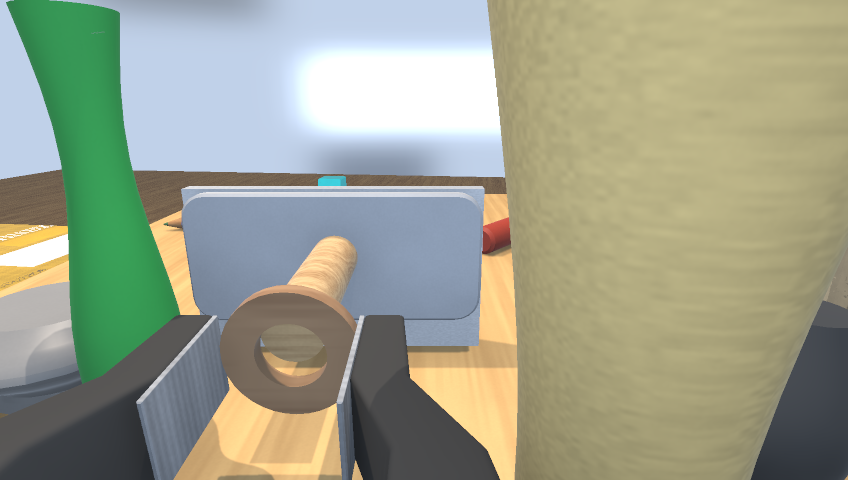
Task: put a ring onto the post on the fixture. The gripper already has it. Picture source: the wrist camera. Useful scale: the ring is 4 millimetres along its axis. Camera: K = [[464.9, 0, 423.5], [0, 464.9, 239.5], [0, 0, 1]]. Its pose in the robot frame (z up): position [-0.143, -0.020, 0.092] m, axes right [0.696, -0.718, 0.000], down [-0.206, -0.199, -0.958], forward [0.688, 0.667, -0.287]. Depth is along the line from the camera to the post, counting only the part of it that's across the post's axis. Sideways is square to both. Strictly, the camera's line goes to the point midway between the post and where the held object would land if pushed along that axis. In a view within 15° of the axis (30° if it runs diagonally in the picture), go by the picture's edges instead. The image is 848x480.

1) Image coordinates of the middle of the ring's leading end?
(295,345)

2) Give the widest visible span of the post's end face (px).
67 px

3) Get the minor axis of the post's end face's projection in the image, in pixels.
58 px

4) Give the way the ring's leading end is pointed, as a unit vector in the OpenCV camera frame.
[0.00, -0.33, 0.95]

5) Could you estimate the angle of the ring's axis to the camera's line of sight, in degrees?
35 degrees

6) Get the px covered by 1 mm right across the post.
4.2

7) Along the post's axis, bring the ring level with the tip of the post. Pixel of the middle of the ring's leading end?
(300,337)

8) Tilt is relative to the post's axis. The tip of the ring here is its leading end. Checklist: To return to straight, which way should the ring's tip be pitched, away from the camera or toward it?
The tip should be pitched 2° away from the camera.

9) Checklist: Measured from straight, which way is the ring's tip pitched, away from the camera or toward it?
The tip is pitched 2° toward the camera.

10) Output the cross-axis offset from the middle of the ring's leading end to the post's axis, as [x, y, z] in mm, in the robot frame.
[-1.2, 1.2, 1.2]

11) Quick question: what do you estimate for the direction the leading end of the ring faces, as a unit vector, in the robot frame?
[0.72, 0.70, 0.04]

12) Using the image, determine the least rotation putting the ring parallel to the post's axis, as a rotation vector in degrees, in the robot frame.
[-2, 2, 0]

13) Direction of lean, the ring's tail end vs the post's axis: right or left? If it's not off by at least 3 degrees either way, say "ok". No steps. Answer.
ok

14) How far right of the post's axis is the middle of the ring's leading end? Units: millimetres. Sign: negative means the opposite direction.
2.0

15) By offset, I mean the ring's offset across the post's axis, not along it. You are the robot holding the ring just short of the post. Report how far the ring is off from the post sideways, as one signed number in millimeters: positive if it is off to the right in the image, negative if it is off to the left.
+2.0 mm

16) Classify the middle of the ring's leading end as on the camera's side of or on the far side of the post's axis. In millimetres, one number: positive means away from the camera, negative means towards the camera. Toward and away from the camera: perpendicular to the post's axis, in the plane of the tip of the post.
0.2

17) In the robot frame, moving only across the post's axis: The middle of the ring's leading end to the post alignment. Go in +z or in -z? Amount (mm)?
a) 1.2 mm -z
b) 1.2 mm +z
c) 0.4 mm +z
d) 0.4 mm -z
b
